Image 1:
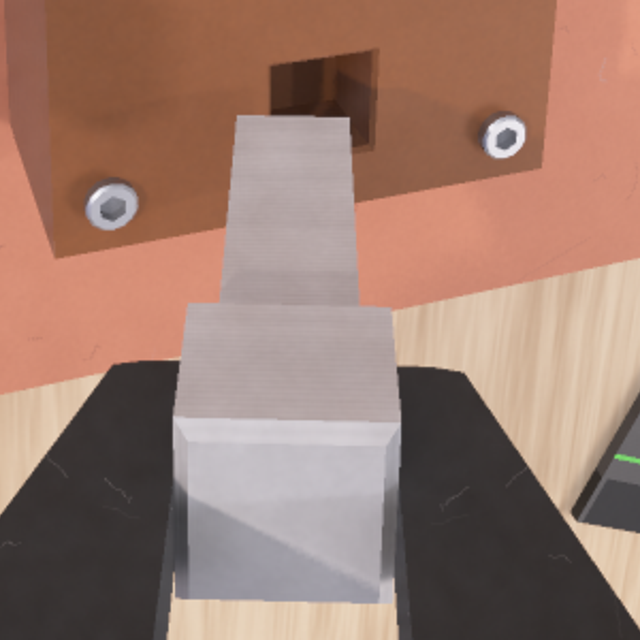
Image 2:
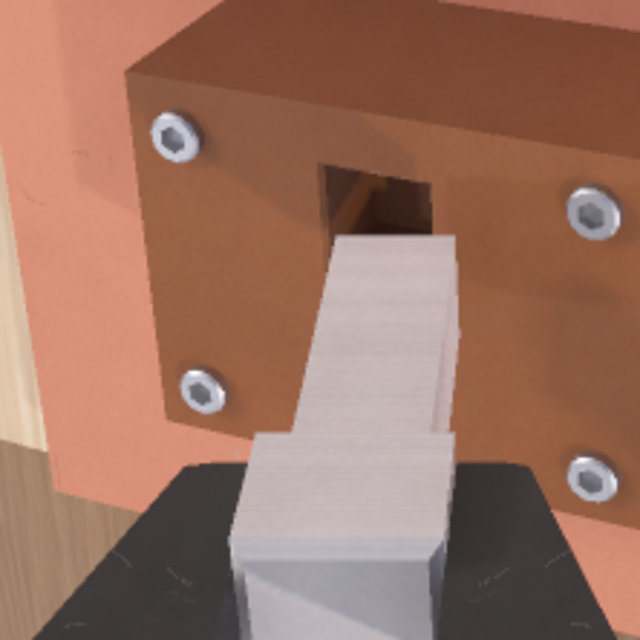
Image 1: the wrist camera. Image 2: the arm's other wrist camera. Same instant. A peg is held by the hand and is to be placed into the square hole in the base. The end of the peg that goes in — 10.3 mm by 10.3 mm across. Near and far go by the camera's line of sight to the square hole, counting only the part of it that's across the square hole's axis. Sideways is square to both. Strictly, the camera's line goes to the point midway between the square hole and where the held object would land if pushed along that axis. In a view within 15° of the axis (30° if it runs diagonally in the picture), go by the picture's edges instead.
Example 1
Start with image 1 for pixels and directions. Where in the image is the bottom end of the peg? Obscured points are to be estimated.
[292, 166]
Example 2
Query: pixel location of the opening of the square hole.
[322, 108]
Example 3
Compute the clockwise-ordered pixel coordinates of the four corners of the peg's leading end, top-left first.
[236, 115], [349, 117], [346, 215], [236, 213]
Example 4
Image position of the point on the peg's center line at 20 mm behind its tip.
[289, 297]
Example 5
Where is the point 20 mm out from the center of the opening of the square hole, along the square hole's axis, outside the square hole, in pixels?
[403, 220]
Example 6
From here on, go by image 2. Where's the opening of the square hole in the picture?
[377, 228]
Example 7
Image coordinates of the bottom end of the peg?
[398, 286]
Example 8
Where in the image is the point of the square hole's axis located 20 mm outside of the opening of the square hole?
[273, 336]
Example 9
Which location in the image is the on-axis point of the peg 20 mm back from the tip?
[376, 422]
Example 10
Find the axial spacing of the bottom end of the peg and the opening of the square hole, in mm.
8.8
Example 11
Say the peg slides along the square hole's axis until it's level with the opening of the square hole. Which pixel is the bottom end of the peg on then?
[440, 240]
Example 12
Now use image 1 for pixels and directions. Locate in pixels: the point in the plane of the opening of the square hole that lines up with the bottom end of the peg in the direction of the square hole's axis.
[261, 118]
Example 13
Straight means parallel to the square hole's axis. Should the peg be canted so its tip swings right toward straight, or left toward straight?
Left
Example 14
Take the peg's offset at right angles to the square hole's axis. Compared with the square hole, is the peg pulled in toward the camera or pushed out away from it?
Pulled in
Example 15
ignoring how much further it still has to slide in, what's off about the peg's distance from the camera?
it's too close
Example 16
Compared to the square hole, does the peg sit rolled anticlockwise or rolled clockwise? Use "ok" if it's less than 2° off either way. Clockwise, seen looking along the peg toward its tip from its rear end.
ok
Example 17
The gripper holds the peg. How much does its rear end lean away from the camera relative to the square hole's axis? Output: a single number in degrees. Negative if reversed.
-12
